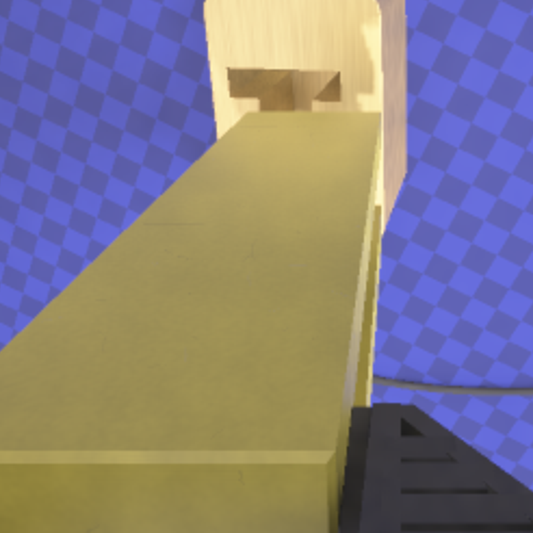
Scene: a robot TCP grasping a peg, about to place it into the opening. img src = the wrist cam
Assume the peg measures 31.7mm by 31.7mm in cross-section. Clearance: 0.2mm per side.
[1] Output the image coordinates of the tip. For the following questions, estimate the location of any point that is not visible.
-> [316, 174]
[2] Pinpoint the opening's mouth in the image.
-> [286, 125]
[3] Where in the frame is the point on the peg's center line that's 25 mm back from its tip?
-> [302, 209]
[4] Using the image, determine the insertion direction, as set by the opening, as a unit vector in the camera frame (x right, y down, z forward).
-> [0.15, -0.36, 0.92]
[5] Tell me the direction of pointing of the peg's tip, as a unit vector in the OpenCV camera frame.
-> [0.00, -0.26, 0.97]
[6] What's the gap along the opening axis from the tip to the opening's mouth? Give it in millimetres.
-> 27.3 mm
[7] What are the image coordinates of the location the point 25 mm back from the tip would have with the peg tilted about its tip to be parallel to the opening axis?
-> [285, 220]
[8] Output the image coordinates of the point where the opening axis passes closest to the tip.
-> [253, 160]
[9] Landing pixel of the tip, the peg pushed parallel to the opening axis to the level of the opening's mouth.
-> [341, 137]
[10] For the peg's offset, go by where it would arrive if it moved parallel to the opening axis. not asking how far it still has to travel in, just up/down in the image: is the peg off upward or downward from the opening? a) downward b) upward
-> a
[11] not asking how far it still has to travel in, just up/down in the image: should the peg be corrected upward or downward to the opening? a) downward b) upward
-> b
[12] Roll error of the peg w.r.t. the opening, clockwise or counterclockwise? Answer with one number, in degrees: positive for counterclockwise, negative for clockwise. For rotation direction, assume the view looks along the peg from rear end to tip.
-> 0
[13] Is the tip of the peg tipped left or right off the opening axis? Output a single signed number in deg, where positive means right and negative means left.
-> -9
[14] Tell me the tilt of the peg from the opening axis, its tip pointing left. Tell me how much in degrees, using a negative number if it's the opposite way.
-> 9
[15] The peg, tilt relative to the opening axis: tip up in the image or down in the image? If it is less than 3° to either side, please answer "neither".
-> down
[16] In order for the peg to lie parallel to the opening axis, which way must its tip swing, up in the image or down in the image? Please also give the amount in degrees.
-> 6° up
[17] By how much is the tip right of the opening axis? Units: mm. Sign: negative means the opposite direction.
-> 15.8
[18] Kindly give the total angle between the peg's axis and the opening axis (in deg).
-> 11
